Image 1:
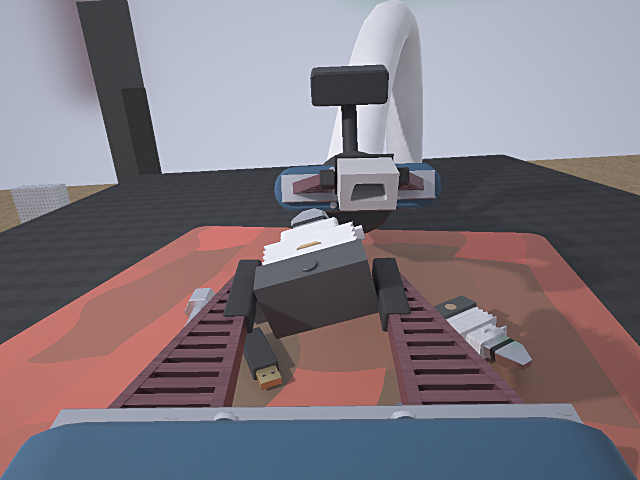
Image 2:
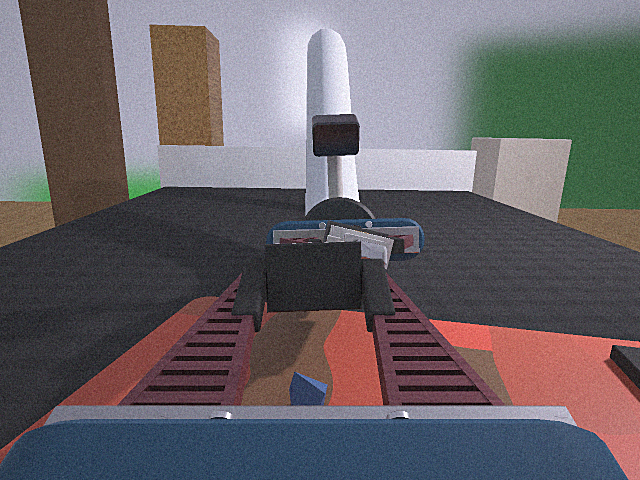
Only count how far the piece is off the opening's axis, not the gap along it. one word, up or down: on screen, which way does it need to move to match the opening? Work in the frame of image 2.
down

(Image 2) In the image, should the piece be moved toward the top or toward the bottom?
Bottom

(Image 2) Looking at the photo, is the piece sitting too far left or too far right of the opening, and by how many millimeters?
Too far right, 29.6 mm

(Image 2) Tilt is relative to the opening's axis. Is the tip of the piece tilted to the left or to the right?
The tip is tilted to the right.

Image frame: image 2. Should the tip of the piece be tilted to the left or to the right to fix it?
The tip should be tilted to the left.

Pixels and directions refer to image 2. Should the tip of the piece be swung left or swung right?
It should be swung left.
